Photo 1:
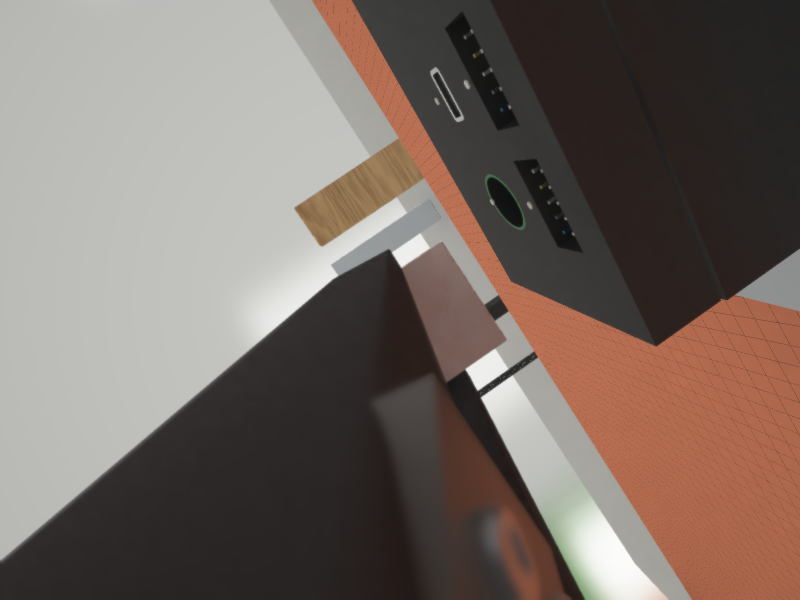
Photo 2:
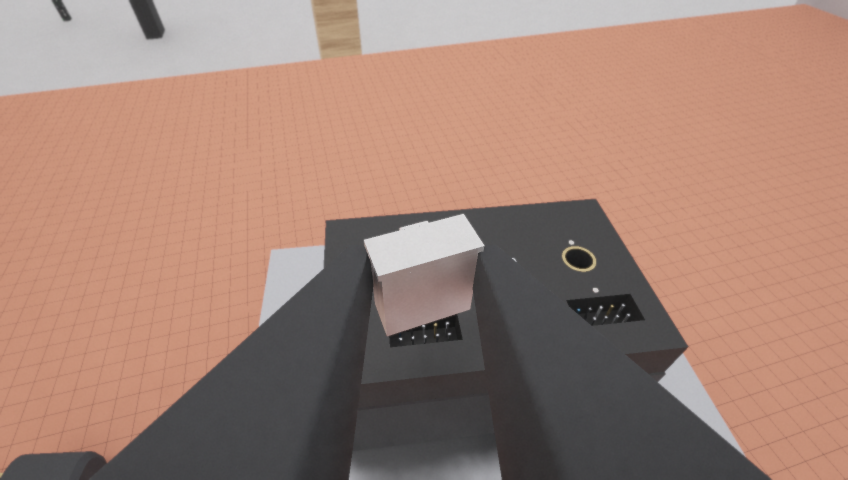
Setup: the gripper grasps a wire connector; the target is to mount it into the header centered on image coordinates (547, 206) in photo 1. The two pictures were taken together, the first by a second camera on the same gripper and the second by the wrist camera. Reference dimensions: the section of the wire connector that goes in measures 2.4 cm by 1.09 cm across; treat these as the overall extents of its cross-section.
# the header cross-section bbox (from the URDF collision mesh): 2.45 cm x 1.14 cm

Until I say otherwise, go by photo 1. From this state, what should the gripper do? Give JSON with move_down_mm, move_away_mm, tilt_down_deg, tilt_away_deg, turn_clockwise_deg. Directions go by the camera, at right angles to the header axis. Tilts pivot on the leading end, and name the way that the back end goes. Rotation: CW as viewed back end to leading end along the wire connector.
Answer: {"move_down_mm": -5.5, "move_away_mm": 8.4, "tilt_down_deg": 0, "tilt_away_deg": 0, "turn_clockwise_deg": 14}

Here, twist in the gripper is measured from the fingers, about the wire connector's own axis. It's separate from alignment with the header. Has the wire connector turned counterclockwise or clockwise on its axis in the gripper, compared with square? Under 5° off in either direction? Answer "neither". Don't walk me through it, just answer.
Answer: counterclockwise

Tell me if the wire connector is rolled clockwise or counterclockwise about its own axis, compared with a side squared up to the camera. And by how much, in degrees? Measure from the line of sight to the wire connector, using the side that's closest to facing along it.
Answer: 7.6° clockwise

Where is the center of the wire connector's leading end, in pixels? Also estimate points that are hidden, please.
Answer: (469, 290)

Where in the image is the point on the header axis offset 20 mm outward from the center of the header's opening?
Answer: (477, 254)

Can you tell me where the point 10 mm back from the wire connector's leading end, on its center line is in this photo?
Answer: (430, 317)

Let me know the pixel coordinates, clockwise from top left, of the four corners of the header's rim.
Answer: (513, 160), (536, 158), (583, 253), (557, 247)

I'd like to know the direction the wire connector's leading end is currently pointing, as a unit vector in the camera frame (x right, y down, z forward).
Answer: [0.83, -0.56, 0.05]

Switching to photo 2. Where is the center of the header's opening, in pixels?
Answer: (424, 328)

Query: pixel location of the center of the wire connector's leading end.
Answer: (422, 307)

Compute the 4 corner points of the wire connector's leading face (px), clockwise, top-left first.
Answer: (375, 304), (453, 280), (469, 310), (387, 336)

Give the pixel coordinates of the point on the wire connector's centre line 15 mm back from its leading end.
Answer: (423, 273)

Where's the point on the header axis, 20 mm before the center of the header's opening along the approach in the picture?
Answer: (425, 294)

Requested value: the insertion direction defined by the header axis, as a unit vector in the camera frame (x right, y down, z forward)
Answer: [0.00, 0.68, 0.73]

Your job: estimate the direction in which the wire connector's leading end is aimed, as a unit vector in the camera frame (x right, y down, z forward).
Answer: [-0.01, 0.68, 0.73]

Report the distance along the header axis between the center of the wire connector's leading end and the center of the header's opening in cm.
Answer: 2.8 cm

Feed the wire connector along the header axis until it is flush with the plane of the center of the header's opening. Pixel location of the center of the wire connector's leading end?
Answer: (421, 355)

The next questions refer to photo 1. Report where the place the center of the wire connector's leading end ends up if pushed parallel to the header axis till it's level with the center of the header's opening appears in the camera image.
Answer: (575, 217)

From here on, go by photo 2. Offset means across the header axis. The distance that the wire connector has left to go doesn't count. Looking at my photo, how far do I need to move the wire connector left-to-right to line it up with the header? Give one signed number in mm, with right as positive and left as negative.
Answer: +1 mm
